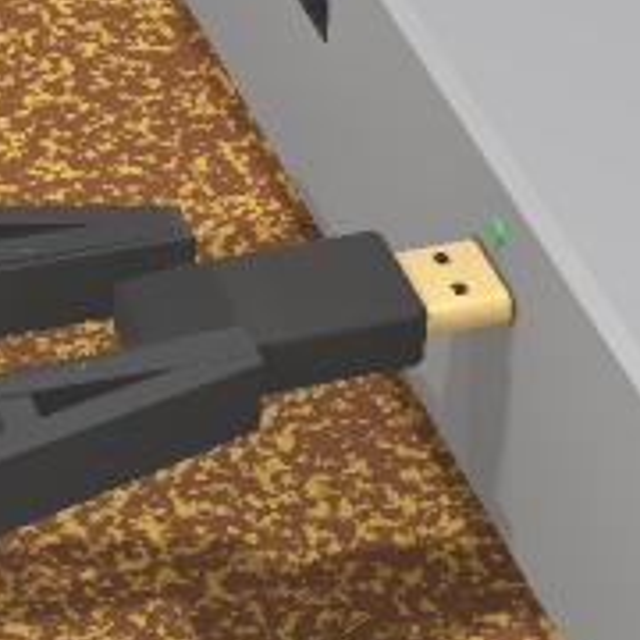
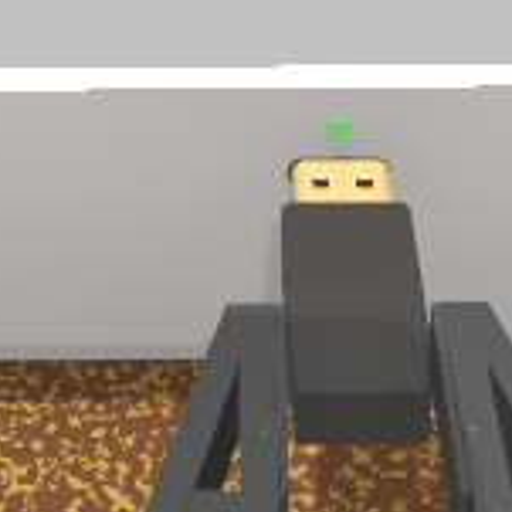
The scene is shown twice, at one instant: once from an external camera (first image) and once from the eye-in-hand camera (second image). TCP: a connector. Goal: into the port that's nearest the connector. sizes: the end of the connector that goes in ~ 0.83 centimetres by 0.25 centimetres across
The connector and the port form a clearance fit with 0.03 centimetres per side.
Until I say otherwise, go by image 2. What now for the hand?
It's lined up and straight, so guide it straight in.
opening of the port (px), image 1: (493, 280)
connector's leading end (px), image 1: (492, 279)
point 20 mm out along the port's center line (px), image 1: (230, 328)
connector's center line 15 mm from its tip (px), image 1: (296, 315)
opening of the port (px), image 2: (338, 172)
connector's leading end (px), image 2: (340, 171)
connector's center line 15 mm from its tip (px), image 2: (351, 295)
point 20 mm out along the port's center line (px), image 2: (353, 344)
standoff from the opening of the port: 0.2 mm
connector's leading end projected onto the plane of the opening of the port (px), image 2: (340, 170)
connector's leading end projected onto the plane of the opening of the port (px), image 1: (494, 279)
